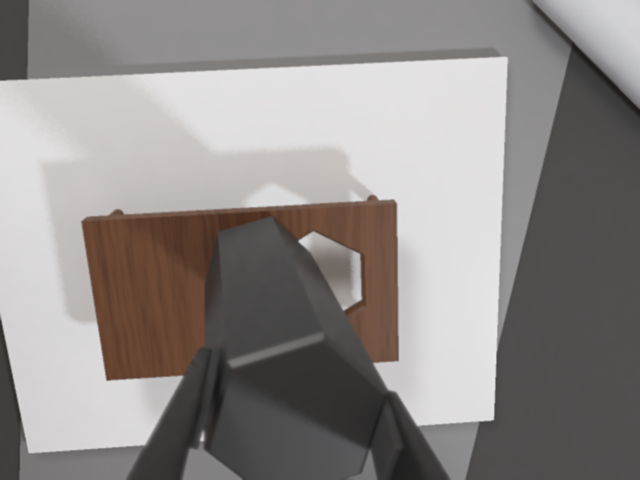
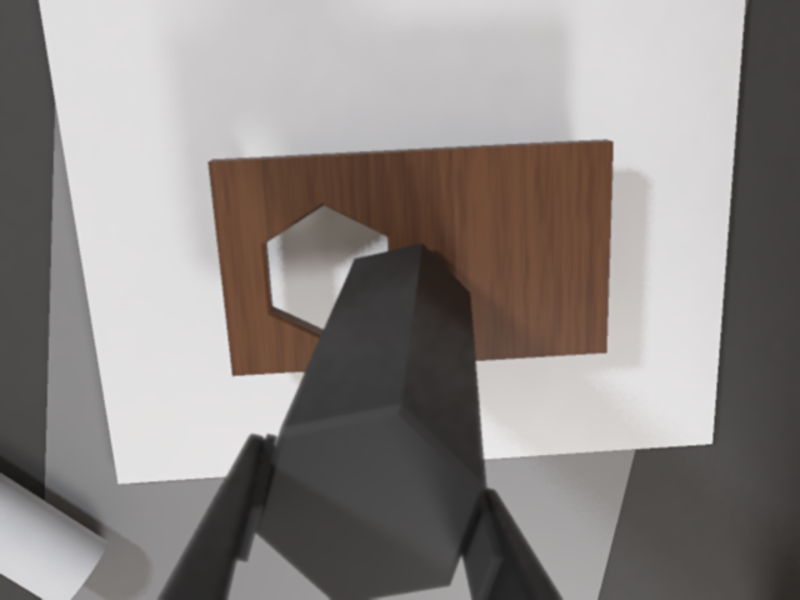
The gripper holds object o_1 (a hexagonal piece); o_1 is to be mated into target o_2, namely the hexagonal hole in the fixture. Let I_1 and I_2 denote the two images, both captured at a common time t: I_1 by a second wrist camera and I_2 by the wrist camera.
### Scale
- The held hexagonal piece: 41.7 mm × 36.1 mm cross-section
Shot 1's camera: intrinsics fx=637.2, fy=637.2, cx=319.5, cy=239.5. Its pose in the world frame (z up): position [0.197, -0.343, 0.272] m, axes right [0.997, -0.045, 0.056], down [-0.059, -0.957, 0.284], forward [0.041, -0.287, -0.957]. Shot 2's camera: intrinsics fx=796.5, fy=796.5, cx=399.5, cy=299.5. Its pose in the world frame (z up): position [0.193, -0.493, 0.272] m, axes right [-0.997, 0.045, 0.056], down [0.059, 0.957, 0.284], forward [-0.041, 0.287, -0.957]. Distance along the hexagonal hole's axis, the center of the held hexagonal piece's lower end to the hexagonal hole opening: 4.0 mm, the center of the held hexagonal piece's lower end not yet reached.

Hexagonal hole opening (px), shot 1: x=316, y=284
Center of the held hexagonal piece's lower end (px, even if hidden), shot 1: x=258, y=267
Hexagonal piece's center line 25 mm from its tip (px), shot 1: x=263, y=289
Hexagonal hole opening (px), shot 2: x=328, y=275
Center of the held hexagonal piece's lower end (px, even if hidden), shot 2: x=403, y=306
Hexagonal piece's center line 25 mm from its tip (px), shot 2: x=397, y=335
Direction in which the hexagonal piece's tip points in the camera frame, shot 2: [0.06, -0.31, 0.95]
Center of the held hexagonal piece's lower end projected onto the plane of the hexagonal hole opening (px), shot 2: x=402, y=302
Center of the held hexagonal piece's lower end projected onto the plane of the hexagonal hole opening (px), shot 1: x=258, y=264
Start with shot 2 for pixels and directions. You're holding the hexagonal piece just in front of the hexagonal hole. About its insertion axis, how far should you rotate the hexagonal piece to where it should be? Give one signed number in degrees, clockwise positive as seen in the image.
-19°
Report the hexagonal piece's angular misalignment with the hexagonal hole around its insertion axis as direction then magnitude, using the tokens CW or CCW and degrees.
CW 19
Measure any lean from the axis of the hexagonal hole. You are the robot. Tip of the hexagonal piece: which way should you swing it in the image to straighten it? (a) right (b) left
b
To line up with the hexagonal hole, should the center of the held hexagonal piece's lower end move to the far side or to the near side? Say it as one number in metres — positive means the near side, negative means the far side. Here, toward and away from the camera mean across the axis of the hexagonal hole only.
0.0097
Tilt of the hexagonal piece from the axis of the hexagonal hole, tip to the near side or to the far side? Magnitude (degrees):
1° to the near side
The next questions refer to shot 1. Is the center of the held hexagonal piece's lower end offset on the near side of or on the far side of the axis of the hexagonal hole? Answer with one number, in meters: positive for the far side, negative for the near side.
-0.0089
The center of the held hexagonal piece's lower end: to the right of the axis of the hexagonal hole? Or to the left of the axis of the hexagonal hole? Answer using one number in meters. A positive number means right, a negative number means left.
-0.0223
